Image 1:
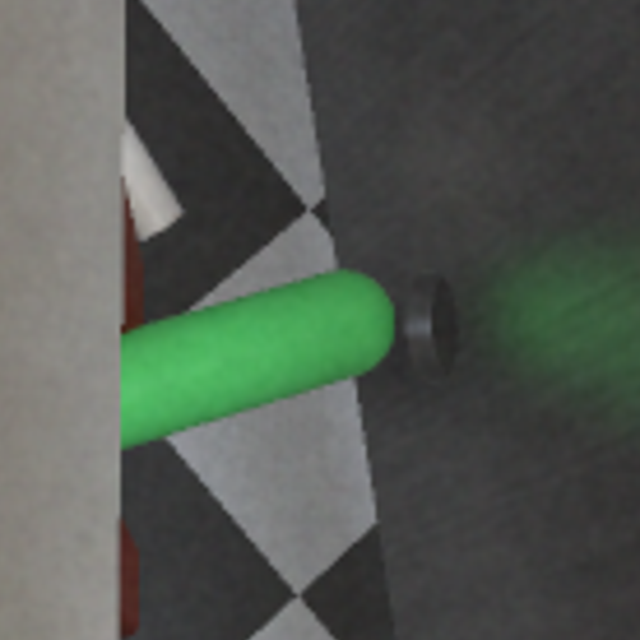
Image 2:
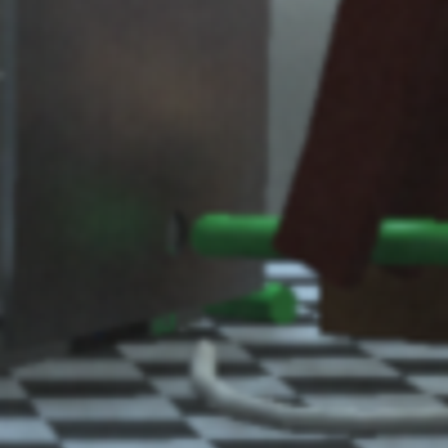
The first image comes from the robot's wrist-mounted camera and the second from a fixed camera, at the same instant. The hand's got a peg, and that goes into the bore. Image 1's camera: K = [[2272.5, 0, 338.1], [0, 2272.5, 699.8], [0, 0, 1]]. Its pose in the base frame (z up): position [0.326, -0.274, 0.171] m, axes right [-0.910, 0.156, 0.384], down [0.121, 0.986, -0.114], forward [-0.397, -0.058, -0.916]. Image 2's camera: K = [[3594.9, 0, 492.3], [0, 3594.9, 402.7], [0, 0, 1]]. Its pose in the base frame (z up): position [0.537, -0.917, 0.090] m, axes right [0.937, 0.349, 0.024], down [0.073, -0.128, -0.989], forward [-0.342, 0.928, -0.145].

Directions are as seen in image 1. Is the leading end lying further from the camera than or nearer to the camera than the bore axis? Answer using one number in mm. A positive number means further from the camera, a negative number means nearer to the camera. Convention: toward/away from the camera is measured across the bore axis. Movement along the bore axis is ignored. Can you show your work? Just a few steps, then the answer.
Image 1: leading end at [386, 310], bore at [431, 326]
Image 2: leading end at [191, 235], bore at [177, 234]
Let g be the gap along the axis, d the offset away from image 1's camera, and s the offset downward in image 1
s ≈ -1.3 mm
In image 1 it looks 3.2 mm out along the axis: 0.89 g + 0.45 d = 3.2
In image 2 it looks 0.1 mm across the axis (down is positive): 0.99 d + 0.13 s = 0.1
Solving: g = 3.5 mm, d = 0.3 mm
Final answer: +0.3

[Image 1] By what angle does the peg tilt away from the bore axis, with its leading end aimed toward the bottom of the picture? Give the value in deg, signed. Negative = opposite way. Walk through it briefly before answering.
Leading end at [386, 310]
20 mm back along its center line: [144, 383]
If it were straight, that would be at [129, 325]
The difference has a component of 59.1 px toward the bottom of the picture
At about 14.46 px/mm, that's 59.1 / 14.46 = 4.1 mm
Its tail end leans asin(4.1 / 20) = 12° that way, so its leading end points toward the top of the picture
Final answer: -12

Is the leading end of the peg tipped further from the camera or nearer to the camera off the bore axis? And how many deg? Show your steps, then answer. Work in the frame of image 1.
If it were straight, the peg would be seen about 65° from end-on
It's seen about 62° from end-on
Its tail end leans 65 - 62 = 3° nearer to the camera, so its leading end points further from the camera
Final answer: Further, 3 degrees

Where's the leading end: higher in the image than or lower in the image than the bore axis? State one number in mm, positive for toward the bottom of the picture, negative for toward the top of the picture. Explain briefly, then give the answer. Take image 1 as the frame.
Leading end at [386, 310], bore at [431, 326]
Gap along the axis ≈ 3.5 mm
Pushed straight in, it lands at [428, 308]
Its miss has a component of 18.5 px toward the top of the picture
Scale that way ≈ 13.67 px/mm
Offset = 18.5 / 13.67 = 1.4 mm
Final answer: -1.4
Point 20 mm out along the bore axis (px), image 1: [178, 342]
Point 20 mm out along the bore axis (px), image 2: [275, 240]
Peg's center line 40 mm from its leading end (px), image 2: [402, 242]
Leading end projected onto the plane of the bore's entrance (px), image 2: [174, 234]

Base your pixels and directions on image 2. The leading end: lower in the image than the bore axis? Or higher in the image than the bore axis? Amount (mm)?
Lower, 0.1 mm

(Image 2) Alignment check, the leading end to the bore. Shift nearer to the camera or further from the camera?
Further
